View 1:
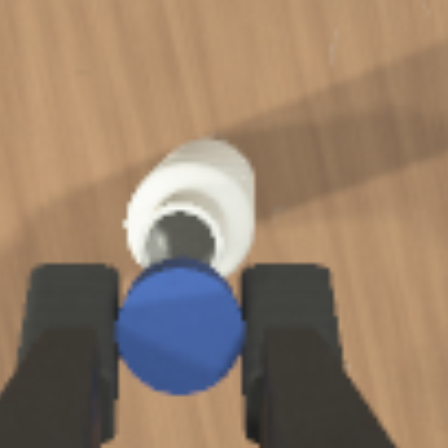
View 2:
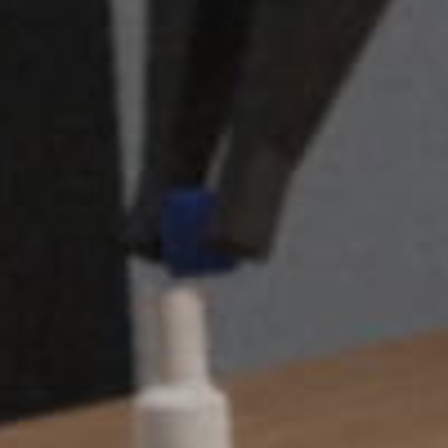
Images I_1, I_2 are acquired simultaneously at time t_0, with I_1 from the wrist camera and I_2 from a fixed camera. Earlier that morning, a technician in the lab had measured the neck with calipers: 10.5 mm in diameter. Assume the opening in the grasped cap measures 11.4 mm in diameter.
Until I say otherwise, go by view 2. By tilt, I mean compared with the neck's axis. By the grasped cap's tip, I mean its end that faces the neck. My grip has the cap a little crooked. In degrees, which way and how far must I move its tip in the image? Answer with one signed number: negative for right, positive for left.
5°

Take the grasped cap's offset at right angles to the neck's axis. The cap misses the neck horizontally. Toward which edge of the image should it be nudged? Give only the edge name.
left

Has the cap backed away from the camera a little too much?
Yes

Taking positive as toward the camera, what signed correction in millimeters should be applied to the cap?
+5.2 mm

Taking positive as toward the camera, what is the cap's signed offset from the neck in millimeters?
-5.2 mm
